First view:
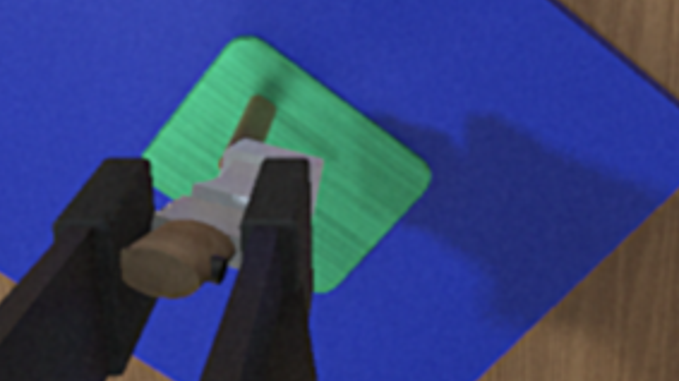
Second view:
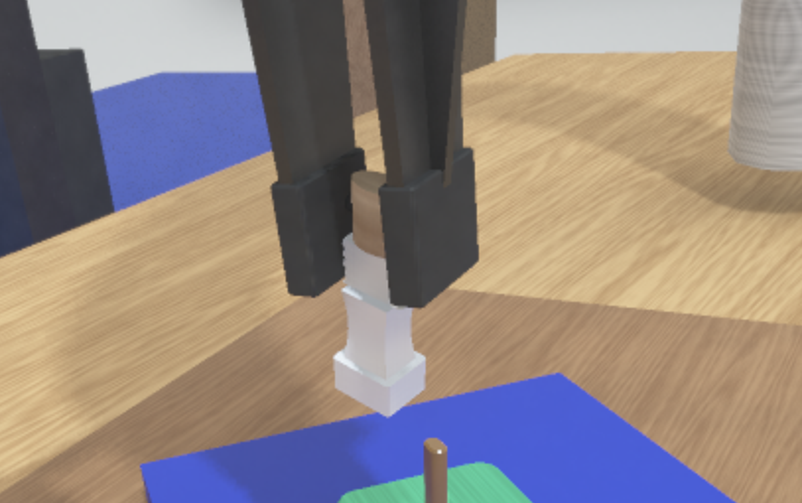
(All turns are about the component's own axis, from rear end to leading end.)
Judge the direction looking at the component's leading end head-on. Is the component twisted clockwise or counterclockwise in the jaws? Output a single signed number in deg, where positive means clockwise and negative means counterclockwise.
-12
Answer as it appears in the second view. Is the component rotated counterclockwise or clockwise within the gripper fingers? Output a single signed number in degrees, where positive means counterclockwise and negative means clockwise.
-12
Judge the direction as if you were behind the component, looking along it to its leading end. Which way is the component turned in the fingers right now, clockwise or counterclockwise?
clockwise
